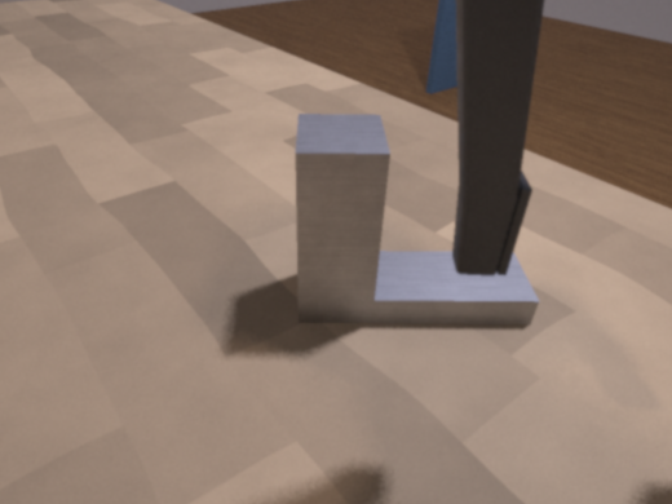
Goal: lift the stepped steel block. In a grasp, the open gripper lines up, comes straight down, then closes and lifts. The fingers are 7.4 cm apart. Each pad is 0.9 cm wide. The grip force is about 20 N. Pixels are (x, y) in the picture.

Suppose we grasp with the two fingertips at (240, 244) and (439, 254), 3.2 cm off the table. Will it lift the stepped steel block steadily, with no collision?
Yes.
